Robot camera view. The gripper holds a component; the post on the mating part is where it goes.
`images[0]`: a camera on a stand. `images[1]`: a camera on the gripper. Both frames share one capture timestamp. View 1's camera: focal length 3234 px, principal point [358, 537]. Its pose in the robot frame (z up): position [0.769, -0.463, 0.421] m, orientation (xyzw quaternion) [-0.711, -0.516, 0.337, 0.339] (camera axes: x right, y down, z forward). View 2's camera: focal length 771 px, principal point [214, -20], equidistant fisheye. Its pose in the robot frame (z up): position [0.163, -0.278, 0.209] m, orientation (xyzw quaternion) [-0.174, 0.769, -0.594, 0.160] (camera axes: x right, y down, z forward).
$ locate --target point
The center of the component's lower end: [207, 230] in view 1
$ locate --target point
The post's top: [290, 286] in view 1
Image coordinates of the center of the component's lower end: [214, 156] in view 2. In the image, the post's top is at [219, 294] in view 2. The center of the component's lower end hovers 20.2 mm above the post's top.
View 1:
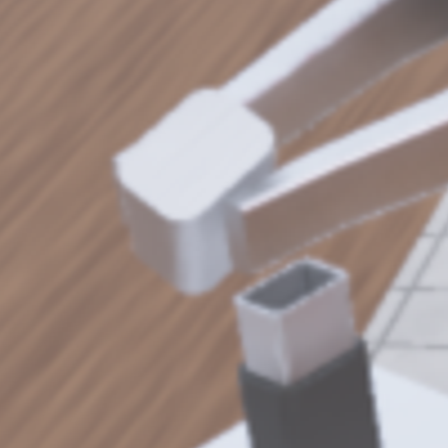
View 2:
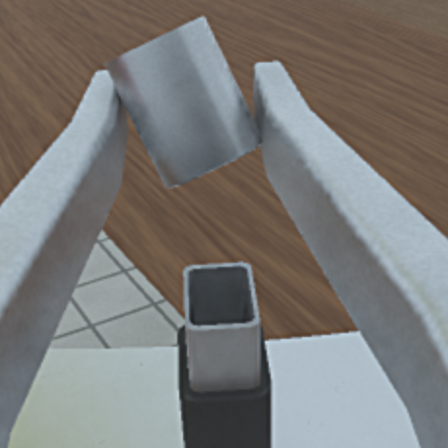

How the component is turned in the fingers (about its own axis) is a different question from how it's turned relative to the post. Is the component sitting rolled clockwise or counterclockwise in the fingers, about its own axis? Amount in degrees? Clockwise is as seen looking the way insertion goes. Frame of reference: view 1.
4° clockwise

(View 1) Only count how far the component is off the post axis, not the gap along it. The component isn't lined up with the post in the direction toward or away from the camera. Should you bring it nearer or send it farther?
Farther

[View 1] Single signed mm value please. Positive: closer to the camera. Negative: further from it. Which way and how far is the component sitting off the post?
9.9

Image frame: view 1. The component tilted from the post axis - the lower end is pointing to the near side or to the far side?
far side

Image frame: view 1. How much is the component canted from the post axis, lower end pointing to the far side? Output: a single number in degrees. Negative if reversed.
+29
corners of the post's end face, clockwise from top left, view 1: [230, 299], [305, 256], [350, 274], [275, 317]
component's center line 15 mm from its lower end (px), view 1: [200, 185]
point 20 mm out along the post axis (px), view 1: [276, 195]
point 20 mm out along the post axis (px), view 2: [215, 202]
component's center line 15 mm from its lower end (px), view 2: [180, 87]
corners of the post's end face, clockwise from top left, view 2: [183, 265], [250, 261], [260, 326], [185, 330]
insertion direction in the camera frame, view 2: [0.04, 0.97, 0.24]
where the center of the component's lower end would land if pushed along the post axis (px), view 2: [218, 244]
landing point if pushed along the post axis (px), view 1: [224, 322]
